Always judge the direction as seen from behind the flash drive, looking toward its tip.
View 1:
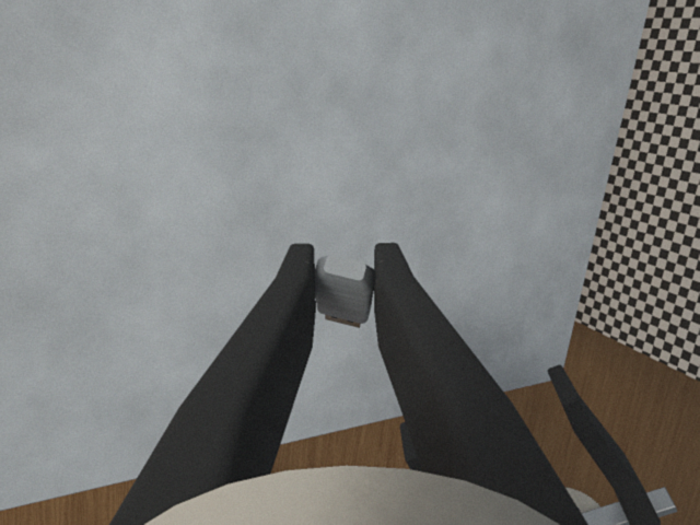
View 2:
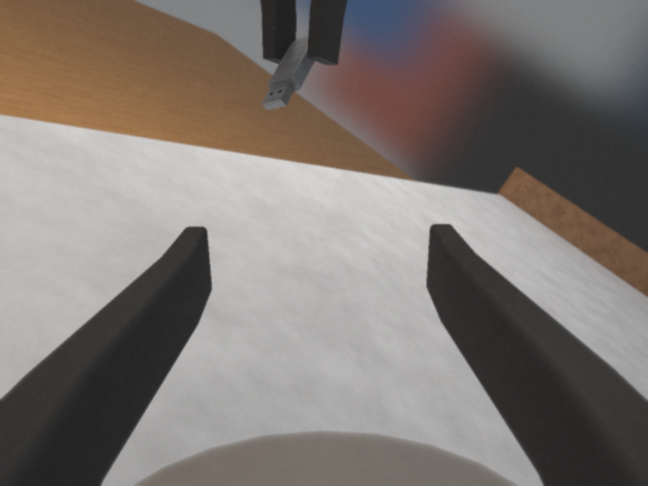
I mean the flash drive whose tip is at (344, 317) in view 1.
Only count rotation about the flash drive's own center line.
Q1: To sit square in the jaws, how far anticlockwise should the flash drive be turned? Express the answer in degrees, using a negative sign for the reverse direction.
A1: 15

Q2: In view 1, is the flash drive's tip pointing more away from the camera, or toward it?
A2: away

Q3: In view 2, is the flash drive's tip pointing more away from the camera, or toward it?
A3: toward
